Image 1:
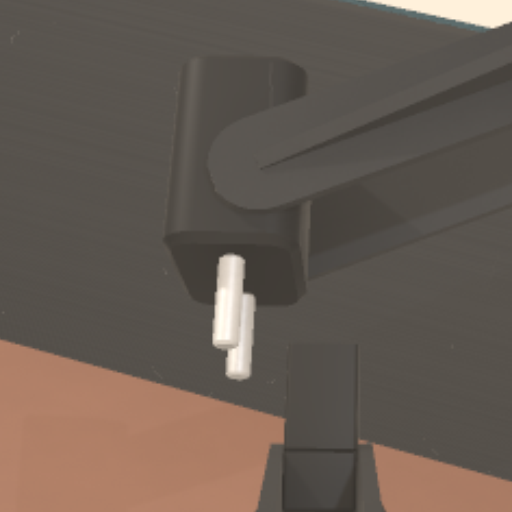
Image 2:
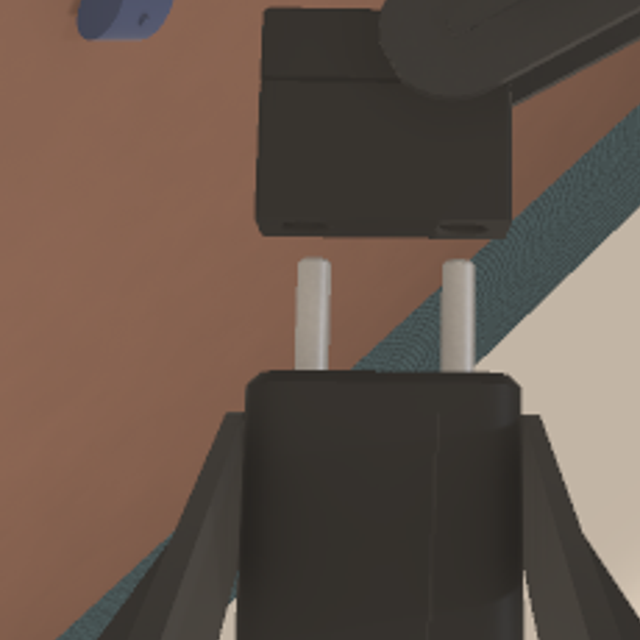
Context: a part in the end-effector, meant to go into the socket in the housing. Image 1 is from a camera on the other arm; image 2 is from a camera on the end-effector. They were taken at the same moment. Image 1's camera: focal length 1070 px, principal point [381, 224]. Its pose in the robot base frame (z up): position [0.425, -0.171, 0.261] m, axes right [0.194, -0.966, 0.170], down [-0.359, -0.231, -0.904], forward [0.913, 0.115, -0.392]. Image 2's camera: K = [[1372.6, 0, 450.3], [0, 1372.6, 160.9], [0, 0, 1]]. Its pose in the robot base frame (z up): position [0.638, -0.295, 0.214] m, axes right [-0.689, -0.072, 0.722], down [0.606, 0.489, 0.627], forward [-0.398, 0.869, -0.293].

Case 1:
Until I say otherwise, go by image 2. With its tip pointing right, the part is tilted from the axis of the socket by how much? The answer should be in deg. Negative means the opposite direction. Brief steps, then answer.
Tip at [386, 260]
30 mm back along its center line: [382, 494]
If it were straight, that would be at [382, 494]
The difference has a component of 0.1 px left
At about 7.91 px/mm, that's 0.1 / 7.91 = 0.0 mm
Its rear end leans asin(0.0 / 30) = 0° that way
Final answer: 0
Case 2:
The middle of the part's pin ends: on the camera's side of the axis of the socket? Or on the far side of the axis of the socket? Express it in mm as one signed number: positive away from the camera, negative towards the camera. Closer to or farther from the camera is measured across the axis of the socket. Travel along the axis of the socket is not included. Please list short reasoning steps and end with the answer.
Image 2: tip at [386, 260], socket at [383, 228]
Image 1: tip at [232, 362], socket at [326, 369]
Let g be the gap along the axis, d the offset away from image 2's camera, and s the offset to the right in image 2
s ≈ 0.4 mm
In image 2 it looks 4.2 mm out along the axis: 0.98 g + 0.21 d = 4.2
In image 1 it looks -16.3 mm across the axis (right is positive): -1.0 d - 0.05 s = -16.3
Solving: g = 0.8 mm, d = 16.3 mm
Final answer: +16.3
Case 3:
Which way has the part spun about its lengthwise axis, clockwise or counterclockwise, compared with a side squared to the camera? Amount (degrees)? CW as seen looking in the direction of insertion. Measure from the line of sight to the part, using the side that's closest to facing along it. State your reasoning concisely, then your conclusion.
Across its tip, its midline runs from [298, 259] to [474, 261]
Square to the camera, that would run from [298, 259] to [474, 261]
So it's rolled about 0°
Final answer: 0 deg
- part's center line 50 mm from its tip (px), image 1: [250, 107]
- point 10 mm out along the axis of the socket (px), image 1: [327, 313]
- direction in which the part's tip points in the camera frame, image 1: [-0.01, 0.92, -0.39]
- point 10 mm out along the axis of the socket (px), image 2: [382, 310]
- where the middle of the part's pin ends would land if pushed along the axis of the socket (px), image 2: [386, 254]
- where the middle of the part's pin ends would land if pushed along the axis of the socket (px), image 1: [231, 367]
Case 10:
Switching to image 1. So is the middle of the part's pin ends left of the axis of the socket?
yes
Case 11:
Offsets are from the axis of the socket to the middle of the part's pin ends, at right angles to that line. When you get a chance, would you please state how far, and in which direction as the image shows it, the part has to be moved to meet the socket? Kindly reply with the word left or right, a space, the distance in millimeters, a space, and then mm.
right 16.2 mm
